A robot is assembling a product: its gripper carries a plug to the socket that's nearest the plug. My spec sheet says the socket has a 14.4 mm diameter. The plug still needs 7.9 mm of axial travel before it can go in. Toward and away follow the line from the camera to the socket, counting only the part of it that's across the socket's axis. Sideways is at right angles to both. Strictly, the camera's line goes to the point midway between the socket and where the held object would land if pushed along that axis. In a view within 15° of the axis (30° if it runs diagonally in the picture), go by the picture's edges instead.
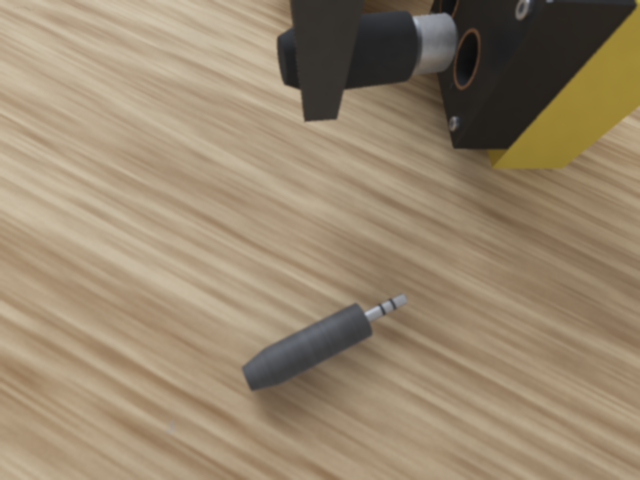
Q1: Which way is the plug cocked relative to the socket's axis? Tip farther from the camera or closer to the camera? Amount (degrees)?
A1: 11 degrees farther
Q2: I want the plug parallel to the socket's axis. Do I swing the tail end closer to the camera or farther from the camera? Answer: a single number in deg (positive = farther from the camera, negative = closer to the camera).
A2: 11
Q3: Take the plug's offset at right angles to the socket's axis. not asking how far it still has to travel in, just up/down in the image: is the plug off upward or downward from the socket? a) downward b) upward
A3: b
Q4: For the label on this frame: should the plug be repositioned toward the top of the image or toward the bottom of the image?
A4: Bottom
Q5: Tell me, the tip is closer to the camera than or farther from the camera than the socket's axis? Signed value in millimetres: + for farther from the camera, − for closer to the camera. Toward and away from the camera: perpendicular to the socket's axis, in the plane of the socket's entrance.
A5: -3
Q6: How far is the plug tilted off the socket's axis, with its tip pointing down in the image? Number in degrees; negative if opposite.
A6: -7
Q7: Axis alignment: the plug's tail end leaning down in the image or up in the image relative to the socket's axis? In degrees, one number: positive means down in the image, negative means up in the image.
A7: 7
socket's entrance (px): (466, 59)
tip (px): (448, 42)
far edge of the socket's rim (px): (456, 59)
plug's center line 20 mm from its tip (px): (382, 50)
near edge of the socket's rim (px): (477, 60)
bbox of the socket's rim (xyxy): [455, 31, 478, 86]
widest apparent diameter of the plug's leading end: 40 px
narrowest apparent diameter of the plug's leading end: 20 px
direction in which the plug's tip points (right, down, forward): [0.96, -0.21, 0.20]
